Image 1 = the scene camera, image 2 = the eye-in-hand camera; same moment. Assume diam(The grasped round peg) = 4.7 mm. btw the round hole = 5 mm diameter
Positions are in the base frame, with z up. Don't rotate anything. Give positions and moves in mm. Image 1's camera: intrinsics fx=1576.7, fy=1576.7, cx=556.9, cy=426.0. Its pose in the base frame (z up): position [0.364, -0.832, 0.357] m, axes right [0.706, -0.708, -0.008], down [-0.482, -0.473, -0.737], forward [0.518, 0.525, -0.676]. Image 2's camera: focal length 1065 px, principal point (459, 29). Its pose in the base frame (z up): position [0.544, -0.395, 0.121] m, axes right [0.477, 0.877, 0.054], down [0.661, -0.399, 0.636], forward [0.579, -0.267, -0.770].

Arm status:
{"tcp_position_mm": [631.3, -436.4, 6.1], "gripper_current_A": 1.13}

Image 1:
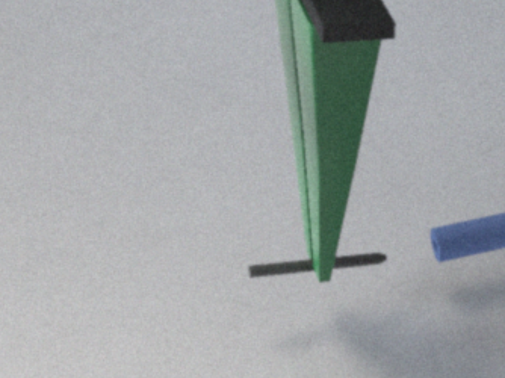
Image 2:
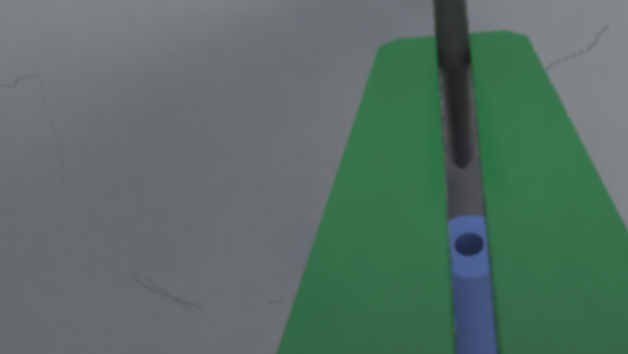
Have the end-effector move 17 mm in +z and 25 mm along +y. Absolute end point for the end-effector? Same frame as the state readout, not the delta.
[631.3, -411.4, 23.1]

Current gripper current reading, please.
1.13 A
